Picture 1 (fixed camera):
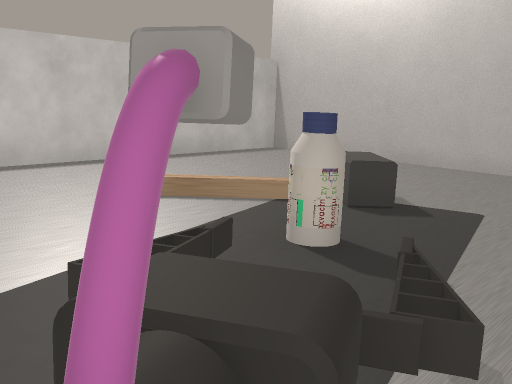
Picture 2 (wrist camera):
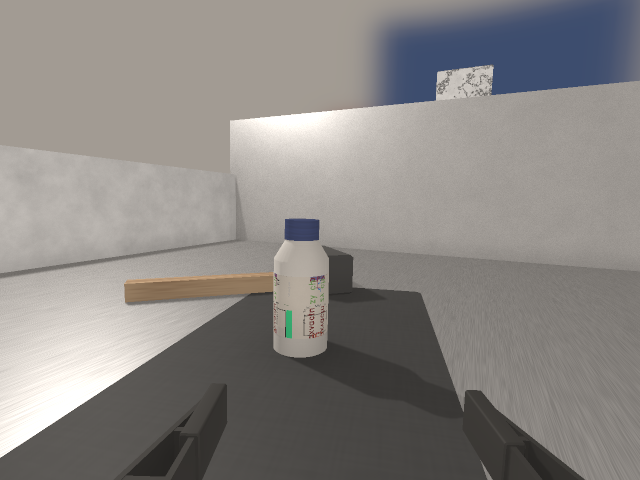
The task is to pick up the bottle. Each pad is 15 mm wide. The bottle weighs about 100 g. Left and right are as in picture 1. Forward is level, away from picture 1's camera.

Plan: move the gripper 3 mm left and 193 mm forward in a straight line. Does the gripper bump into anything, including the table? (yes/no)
yes
